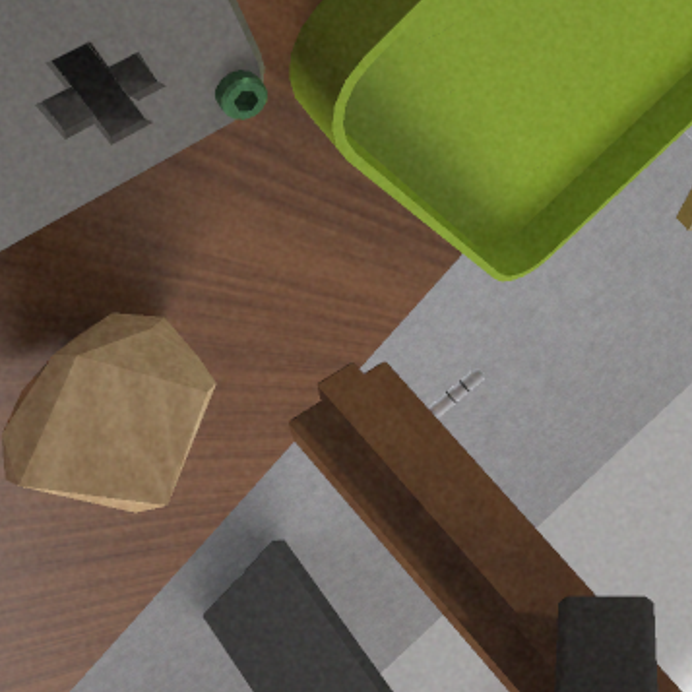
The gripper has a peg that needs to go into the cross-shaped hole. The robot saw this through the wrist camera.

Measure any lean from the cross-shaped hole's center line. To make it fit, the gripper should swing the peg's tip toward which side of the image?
Right

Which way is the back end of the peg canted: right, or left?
It's canted right.

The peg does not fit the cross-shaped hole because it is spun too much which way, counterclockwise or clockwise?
clockwise

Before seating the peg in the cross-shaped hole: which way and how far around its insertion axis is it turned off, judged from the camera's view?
clockwise 11°

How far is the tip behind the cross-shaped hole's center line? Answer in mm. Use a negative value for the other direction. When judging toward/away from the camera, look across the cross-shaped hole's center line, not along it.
-0.7

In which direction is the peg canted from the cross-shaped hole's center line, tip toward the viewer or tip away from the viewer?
toward

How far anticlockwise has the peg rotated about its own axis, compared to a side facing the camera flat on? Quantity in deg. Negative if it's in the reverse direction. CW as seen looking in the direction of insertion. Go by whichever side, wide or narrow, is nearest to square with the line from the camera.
-14

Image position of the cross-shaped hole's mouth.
[103, 94]

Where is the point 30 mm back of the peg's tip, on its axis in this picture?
[510, 595]

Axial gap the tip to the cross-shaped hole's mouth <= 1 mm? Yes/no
no

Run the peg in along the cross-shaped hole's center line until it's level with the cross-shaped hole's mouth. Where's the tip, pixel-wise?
[101, 89]

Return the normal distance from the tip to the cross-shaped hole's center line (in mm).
0.8 mm
